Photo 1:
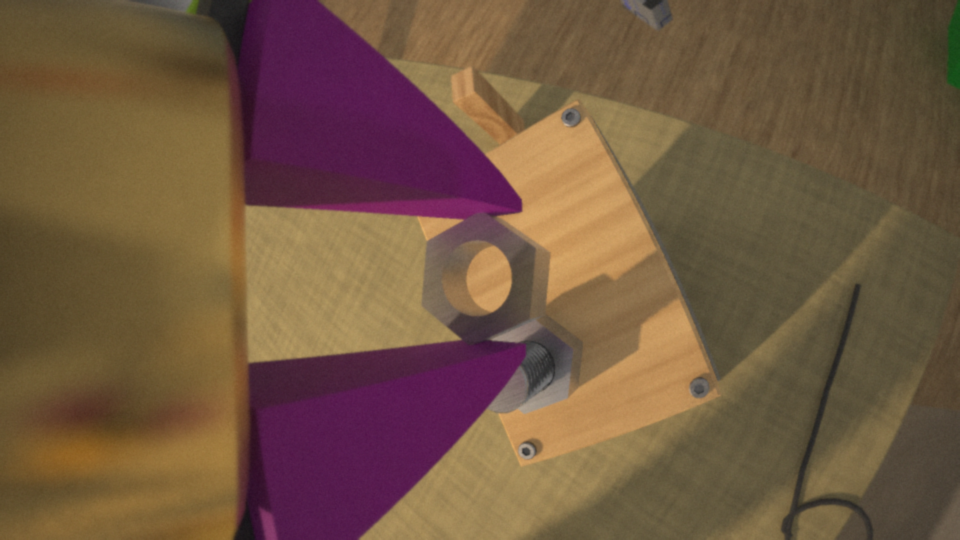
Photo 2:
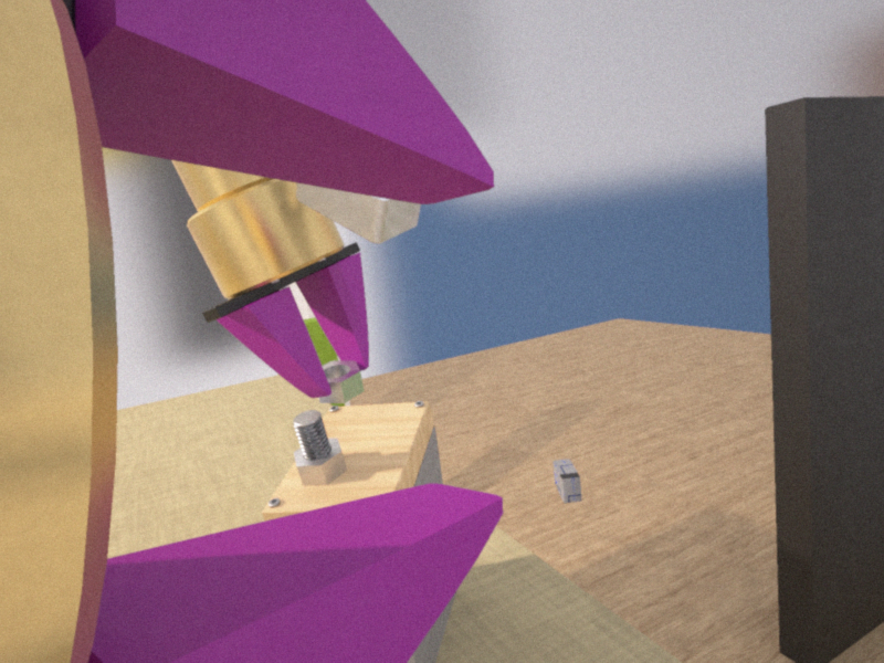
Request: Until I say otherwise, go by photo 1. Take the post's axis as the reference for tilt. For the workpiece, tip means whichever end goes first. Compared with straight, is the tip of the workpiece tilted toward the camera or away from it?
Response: The tip is tilted 4° away from the camera.
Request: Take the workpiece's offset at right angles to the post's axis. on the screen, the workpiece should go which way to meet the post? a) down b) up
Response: a
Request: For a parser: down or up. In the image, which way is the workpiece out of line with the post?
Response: up
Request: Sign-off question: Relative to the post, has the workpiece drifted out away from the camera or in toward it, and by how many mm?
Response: In toward the camera, 8 mm
